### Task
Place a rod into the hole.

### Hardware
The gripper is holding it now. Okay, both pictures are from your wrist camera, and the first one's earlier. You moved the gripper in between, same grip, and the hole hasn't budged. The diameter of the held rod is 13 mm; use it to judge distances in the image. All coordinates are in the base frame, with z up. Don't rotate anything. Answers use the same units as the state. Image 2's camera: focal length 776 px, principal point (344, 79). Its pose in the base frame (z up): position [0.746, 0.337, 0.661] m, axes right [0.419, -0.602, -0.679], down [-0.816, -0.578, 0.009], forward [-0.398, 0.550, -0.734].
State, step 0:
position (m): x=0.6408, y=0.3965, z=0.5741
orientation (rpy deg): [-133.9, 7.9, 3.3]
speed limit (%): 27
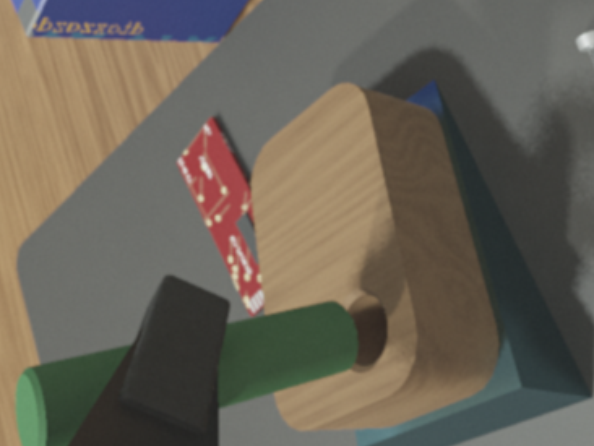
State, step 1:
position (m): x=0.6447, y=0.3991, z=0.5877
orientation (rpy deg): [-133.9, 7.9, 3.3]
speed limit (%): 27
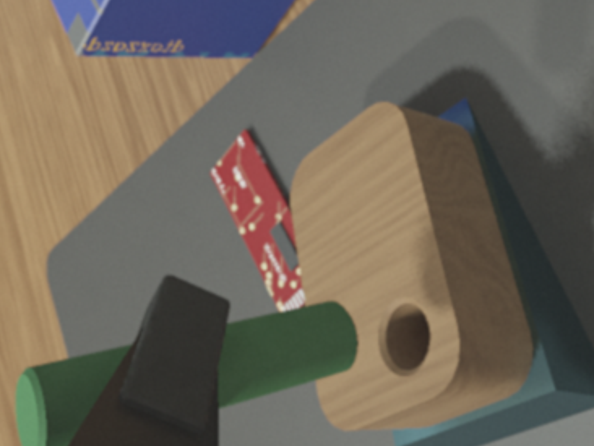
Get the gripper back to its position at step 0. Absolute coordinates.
x=0.6408, y=0.3965, z=0.5741
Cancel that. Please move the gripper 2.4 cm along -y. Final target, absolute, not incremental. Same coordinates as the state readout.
x=0.6447, y=0.3751, z=0.5877
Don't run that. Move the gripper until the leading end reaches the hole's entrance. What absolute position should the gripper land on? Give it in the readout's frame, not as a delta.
x=0.6389, y=0.3970, z=0.5664
